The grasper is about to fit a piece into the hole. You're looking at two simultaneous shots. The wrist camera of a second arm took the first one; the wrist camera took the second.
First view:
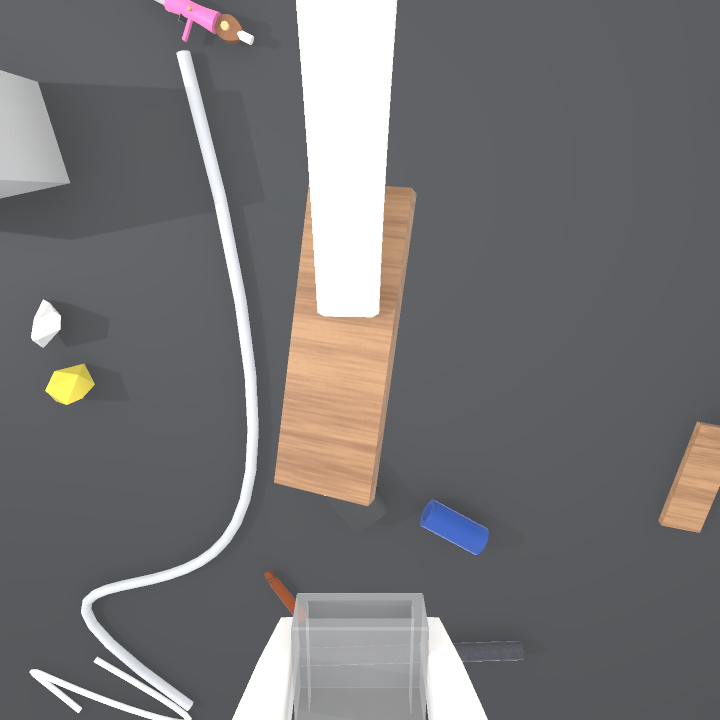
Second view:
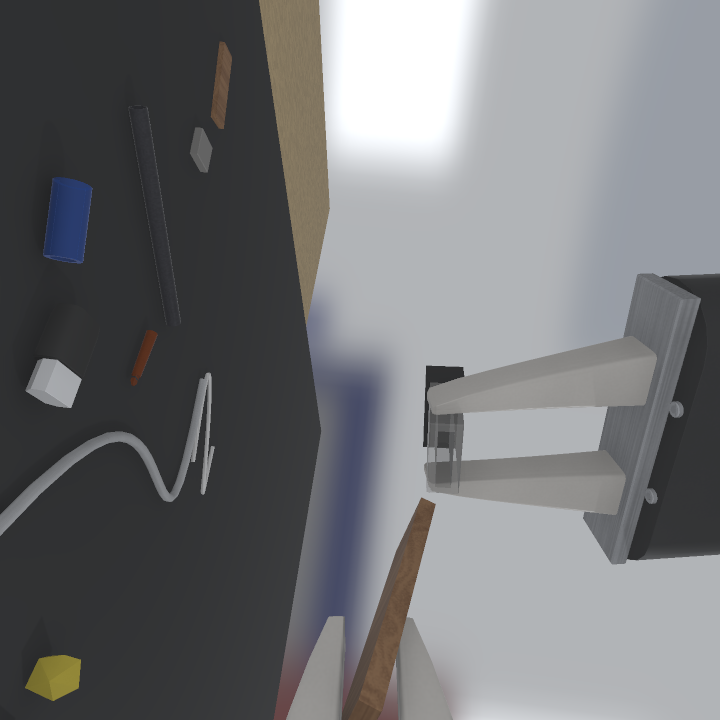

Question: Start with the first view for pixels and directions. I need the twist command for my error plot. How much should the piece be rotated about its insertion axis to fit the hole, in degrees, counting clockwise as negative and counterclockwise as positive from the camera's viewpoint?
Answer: 19°
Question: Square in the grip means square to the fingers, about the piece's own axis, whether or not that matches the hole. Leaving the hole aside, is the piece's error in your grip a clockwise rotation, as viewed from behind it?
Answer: Yes
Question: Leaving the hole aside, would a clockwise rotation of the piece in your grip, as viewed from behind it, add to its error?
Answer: Yes
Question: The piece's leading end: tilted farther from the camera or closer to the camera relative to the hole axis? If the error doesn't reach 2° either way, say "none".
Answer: Closer
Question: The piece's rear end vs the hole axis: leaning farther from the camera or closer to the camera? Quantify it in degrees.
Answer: Farther, 9°
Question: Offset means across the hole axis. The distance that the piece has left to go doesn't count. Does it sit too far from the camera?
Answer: Yes.
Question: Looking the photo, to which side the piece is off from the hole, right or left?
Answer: Left
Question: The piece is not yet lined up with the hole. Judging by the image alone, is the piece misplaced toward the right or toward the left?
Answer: Toward the left
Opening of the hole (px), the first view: [359, 609]
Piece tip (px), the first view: [323, 491]
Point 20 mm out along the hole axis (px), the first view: [359, 524]
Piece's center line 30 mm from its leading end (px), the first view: [341, 351]
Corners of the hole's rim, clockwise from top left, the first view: [308, 600], [411, 600], [414, 618], [305, 618]
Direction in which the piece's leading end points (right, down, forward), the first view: [-0.13, 0.99, 0.11]
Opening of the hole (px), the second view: [444, 460]
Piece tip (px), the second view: [415, 528]
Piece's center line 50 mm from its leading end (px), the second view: [370, 677]
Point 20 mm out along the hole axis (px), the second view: [446, 503]
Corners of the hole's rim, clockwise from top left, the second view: [438, 431], [454, 432], [450, 488], [435, 487]
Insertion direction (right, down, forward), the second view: [0.12, -0.45, 0.89]
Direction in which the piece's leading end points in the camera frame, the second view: [0.28, -0.32, 0.91]
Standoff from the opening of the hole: 22.5 mm
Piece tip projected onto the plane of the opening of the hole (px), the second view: [417, 477]
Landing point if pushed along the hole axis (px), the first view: [325, 581]
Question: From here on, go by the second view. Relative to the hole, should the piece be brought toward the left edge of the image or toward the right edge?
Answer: It should be brought toward the right edge.
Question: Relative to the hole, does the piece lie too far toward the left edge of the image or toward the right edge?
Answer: It lies too far toward the left edge.
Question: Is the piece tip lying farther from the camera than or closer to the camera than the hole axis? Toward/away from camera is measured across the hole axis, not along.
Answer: Farther
